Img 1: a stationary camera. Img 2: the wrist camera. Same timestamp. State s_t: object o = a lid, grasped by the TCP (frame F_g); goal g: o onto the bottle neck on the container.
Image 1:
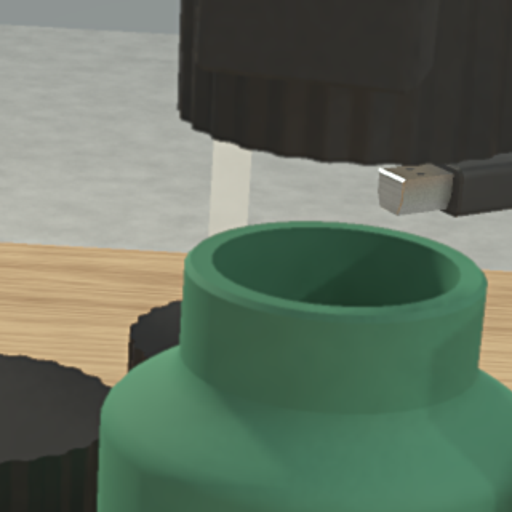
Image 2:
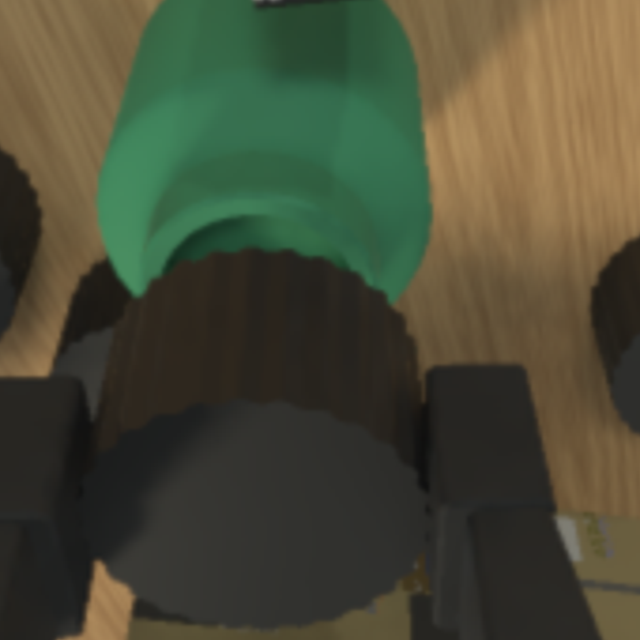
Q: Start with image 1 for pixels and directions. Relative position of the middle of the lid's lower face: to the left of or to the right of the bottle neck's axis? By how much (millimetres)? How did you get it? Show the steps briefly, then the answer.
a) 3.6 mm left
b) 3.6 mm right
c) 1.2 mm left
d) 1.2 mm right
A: Leading end at (360, 115), bottle neck at (336, 265)
Gap along the axis ≈ 15.9 mm
Pushed straight on, it lands at (347, 272)
Its miss has a component of 12.0 px to the right
Scale that way ≈ 9.99 px/mm
Offset = 12.0 / 9.99 = 1.2 mm
So: d

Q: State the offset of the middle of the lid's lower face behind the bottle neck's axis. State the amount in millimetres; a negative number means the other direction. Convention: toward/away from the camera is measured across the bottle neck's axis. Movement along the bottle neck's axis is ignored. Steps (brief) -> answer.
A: Image 1: leading end at (360, 115), bottle neck at (336, 265)
Image 2: leading end at (264, 371), bottle neck at (257, 298)
Let g be the gap along the axis, d the offset away from image 1's camera, and s the offset to the right in image 1
s ≈ 1.2 mm
In image 1 it looks 14.5 mm out along the axis: 0.95 g + 0.31 d = 14.5
In image 2 it looks 1.5 mm across the axis (right is positive): -0.95 d - 0.31 s = 1.5
Solving: g = 15.9 mm, d = -2.0 mm
So: -2.0

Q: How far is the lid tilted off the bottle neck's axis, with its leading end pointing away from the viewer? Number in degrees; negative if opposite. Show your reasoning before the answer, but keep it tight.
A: Leading end at (360, 115)
10 mm back along its center line: (366, 12)
If it were straight, that would be at (369, 12)
The difference has a component of 0.0 px toward the viewer
At about 2.22 px/mm, that's 0.0 / 2.22 = 0.0 mm
Its tail end leans asin(0.0 / 10) = 0° that way
So: 0

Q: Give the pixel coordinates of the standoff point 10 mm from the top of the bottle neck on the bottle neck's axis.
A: (343, 168)

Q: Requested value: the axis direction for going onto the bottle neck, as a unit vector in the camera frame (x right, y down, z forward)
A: [-0.05, 0.91, 0.42]

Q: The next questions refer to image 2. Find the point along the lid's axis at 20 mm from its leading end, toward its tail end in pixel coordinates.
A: (256, 503)

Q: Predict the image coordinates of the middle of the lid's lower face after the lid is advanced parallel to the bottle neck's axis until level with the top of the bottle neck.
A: (270, 288)
